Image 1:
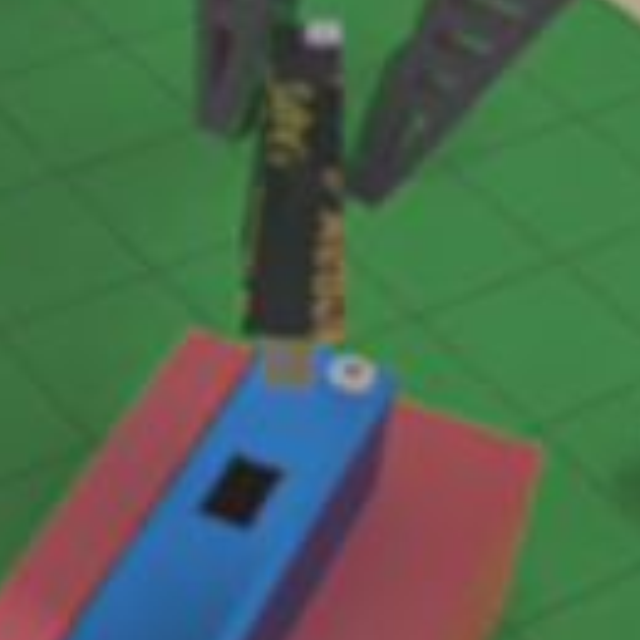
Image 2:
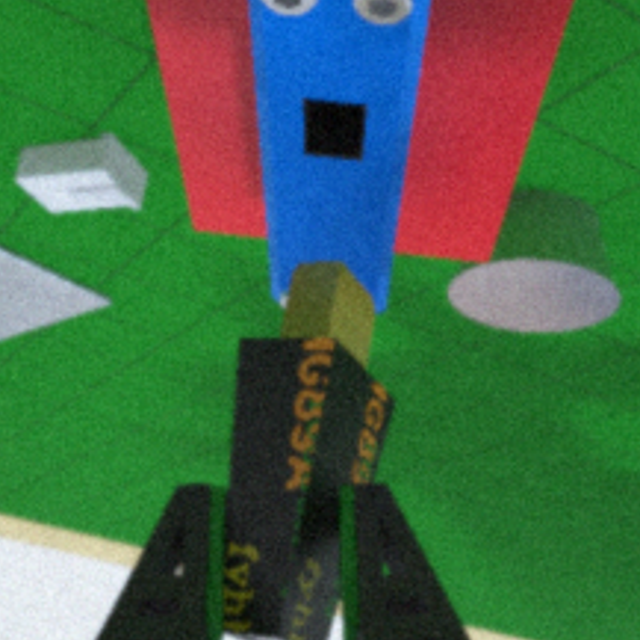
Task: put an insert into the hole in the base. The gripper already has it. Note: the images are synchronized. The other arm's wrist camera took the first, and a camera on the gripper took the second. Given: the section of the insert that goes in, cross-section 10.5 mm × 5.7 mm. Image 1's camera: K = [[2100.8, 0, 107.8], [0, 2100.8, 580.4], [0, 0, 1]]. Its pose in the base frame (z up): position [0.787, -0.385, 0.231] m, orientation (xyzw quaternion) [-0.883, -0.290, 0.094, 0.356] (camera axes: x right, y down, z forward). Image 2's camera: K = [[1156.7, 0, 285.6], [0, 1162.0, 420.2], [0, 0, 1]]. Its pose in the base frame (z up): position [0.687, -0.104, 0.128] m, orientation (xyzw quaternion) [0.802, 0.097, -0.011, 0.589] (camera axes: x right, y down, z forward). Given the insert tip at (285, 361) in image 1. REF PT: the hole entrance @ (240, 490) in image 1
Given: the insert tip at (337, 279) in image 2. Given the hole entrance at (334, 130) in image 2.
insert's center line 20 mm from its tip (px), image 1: (295, 219)
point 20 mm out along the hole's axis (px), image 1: (256, 365)
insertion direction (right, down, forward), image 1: [-0.04, 0.68, 0.73]
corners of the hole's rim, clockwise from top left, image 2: (305, 99), (364, 105), (360, 159), (306, 153)
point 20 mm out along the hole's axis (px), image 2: (313, 284)
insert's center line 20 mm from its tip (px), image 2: (306, 451)
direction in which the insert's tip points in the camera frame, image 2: [0.17, -0.94, 0.29]
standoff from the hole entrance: 20.1 mm
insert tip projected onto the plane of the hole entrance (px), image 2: (357, 123)
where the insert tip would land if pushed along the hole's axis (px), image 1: (268, 486)
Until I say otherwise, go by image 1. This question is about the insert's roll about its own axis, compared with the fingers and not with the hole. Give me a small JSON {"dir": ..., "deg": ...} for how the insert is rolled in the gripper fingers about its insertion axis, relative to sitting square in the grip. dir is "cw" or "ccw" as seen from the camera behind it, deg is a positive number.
{"dir": "ccw", "deg": 25}
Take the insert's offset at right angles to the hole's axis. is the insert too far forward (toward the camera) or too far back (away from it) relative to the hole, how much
too far back, 1.2 mm
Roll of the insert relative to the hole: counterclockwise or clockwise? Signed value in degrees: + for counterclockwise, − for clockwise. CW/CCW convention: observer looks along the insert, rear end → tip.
24
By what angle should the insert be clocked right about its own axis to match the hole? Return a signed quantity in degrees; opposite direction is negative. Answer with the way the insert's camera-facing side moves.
-24
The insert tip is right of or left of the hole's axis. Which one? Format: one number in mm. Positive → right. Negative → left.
3.3
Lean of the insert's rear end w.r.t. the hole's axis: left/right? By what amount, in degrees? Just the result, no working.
3 deg left
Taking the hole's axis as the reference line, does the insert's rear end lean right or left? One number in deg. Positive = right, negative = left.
-3
